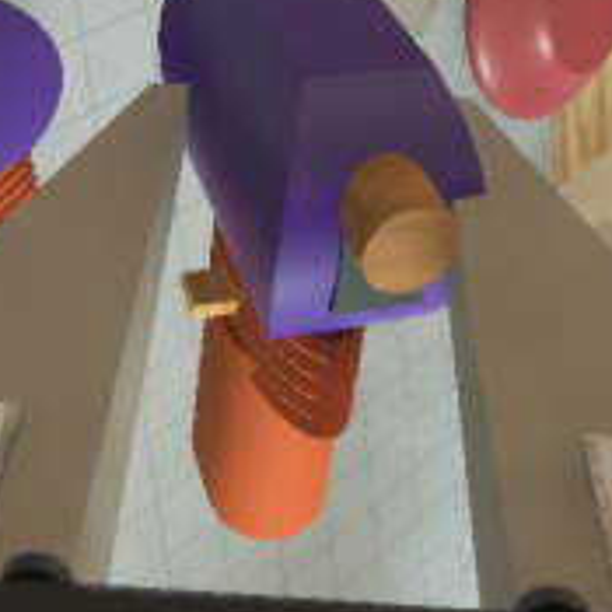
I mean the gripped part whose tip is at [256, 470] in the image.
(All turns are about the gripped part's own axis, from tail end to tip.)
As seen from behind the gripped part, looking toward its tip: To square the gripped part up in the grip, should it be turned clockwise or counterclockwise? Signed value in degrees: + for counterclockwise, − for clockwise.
-21

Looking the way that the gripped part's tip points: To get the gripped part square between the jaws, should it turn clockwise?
yes

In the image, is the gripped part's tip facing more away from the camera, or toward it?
away
